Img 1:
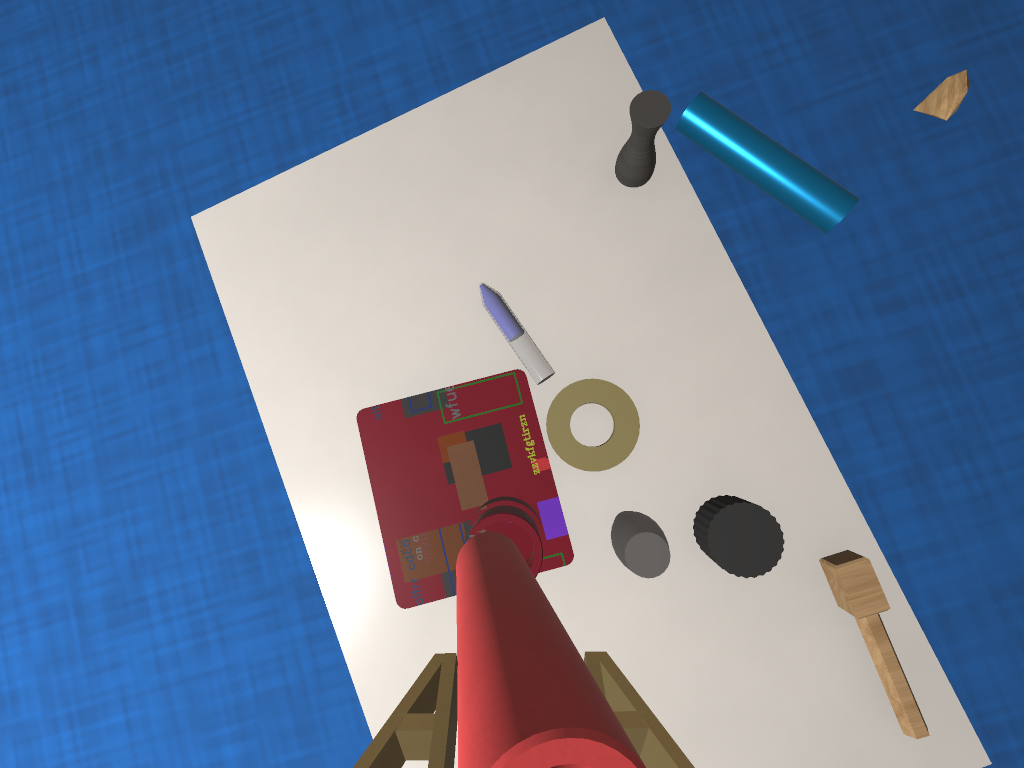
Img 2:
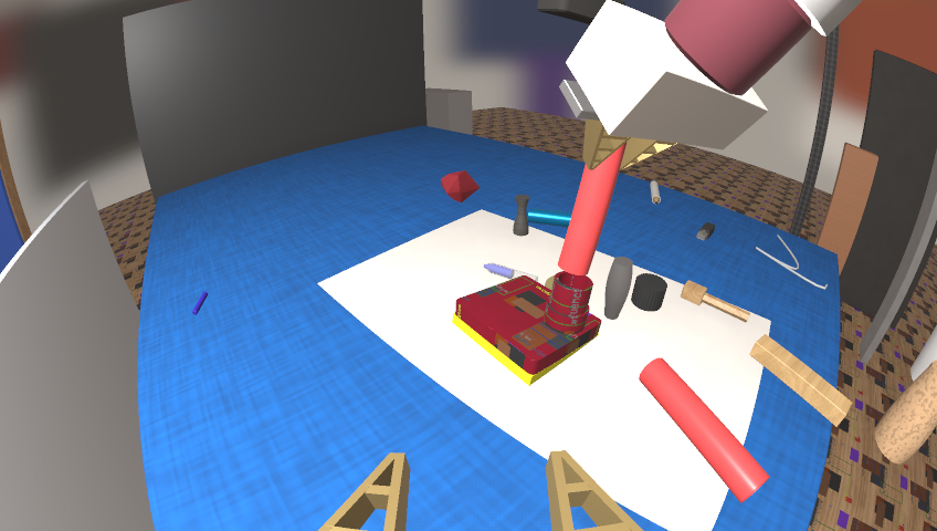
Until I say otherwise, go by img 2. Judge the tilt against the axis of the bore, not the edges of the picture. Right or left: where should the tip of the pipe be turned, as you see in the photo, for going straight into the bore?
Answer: right
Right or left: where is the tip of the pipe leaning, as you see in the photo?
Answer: left
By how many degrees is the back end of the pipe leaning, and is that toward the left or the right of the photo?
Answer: 6°, toward the right.
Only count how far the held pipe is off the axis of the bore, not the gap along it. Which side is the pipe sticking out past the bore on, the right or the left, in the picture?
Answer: left
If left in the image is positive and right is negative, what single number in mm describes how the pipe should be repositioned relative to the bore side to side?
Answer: -2 mm
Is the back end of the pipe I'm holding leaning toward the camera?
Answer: No.
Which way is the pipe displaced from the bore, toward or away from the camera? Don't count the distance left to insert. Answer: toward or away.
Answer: toward
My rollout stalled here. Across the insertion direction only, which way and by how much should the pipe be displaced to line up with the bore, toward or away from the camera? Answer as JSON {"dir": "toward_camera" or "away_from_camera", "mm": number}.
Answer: {"dir": "away_from_camera", "mm": 4}
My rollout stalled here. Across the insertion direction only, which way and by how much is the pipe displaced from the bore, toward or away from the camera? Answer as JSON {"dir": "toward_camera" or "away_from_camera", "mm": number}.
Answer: {"dir": "toward_camera", "mm": 4}
